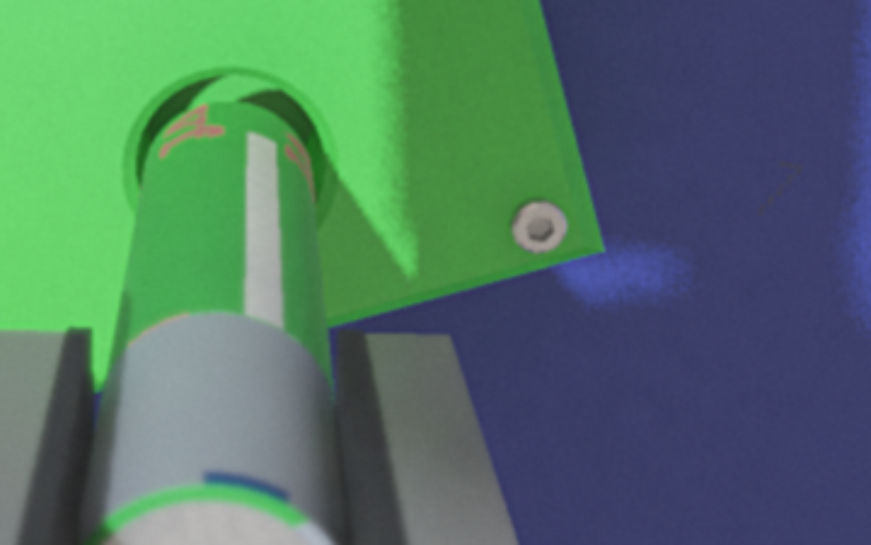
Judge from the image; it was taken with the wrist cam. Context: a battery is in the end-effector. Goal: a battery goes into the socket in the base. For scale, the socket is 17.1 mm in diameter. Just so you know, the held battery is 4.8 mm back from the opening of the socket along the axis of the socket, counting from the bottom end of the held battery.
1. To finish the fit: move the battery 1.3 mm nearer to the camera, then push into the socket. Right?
No. That move goes the wrong way. Tilt the battery's rear end 2.6 deg nearer to the camera, pivoting on its leading end. Shift the battery 1.3 mm further from the camera. Then push it straight in.
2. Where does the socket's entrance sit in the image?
(230, 170)
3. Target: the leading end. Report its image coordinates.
(227, 177)
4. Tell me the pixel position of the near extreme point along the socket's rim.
(229, 79)
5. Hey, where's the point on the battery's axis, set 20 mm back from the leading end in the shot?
(222, 299)
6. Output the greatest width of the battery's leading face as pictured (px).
167
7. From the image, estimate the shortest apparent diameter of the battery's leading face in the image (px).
153
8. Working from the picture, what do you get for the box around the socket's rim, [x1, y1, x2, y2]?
[135, 79, 325, 259]
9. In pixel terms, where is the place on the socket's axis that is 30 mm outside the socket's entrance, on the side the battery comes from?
(232, 341)
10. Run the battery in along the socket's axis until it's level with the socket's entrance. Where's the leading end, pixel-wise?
(227, 156)
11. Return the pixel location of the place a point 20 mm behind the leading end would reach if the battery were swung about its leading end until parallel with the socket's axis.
(228, 287)
